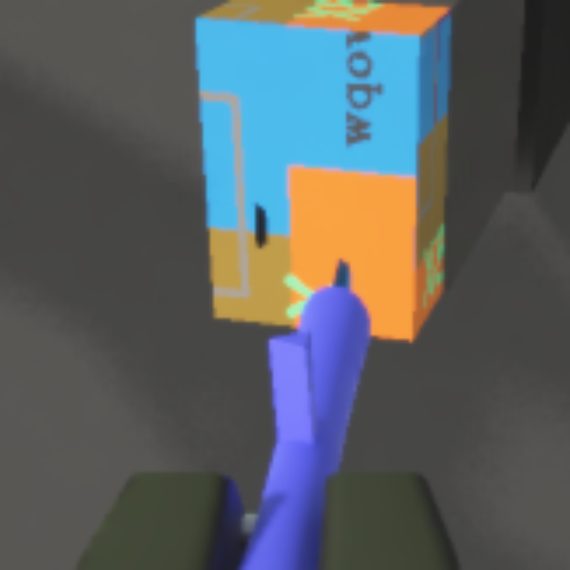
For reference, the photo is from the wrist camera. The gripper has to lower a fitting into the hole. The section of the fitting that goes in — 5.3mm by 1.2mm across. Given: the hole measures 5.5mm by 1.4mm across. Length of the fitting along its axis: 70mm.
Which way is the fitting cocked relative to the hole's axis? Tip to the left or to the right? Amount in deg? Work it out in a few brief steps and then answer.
Tip at (345, 280)
50 mm back along its center line: (291, 534)
If it were straight, that would be at (161, 517)
The difference has a component of 124.9 px to the right
At about 12.72 px/mm, that's 124.9 / 12.72 = 9.8 mm
Its rear end leans asin(9.8 / 50) = 11° that way, so its tip points to the left
Answer: left, 11°
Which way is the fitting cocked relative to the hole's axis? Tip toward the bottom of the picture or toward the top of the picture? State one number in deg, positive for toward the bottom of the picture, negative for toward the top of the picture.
-1
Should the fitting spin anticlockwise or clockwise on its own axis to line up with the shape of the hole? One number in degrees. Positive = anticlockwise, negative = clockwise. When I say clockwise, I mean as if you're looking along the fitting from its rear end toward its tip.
-2
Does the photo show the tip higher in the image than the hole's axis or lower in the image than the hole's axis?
lower
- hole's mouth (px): (261, 226)
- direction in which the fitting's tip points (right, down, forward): [0.02, -0.53, 0.85]
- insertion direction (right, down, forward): [0.22, -0.51, 0.83]
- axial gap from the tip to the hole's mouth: 11.4 mm
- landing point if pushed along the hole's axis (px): (373, 245)
